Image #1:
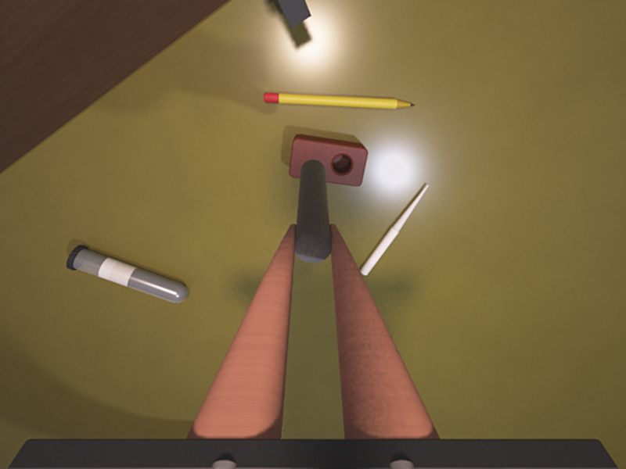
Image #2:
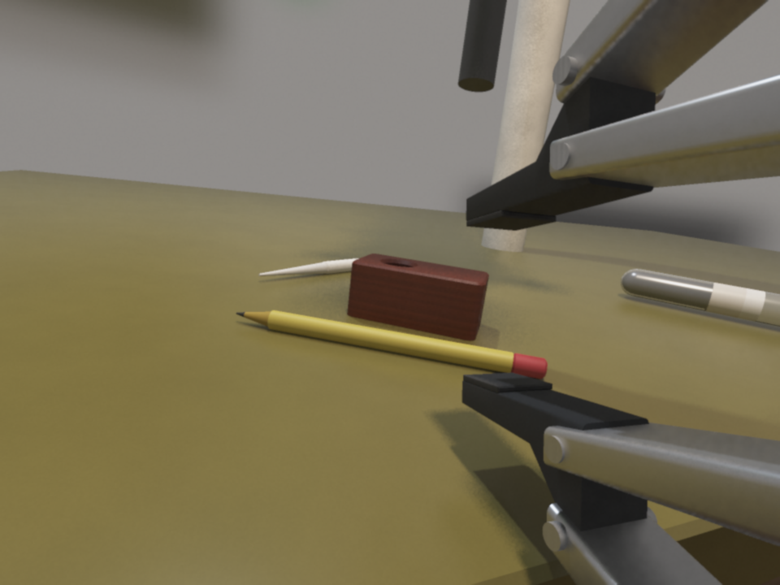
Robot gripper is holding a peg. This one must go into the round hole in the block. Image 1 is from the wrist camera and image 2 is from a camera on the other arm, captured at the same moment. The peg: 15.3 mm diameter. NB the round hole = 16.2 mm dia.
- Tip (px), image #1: [313, 171]
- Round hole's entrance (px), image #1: [342, 164]
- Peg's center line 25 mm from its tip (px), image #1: [313, 188]
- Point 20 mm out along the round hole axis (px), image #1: [343, 170]
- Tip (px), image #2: [475, 85]
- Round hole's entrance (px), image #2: [398, 262]
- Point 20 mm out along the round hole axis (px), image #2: [403, 223]
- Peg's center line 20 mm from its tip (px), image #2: [483, 35]
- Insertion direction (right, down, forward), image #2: [-0.12, 0.96, 0.25]
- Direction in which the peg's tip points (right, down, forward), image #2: [-0.13, 0.99, 0.10]
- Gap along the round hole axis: 0.083 m
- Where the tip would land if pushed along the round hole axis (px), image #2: [446, 275]
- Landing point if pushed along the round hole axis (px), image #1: [313, 148]
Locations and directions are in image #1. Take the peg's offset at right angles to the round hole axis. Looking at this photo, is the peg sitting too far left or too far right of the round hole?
It's sitting too far left.
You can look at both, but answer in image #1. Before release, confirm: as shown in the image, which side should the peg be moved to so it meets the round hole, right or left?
Right
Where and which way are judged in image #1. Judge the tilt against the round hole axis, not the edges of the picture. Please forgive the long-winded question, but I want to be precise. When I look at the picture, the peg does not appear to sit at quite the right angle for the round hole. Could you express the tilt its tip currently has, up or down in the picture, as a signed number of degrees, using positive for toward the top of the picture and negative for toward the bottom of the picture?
+9°
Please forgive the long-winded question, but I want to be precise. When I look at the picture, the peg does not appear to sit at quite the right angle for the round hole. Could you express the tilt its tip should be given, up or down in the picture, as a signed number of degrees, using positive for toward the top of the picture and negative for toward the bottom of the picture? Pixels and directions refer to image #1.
-9°
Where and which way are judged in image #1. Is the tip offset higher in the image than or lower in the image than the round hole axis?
Higher
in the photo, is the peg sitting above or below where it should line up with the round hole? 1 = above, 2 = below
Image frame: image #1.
1
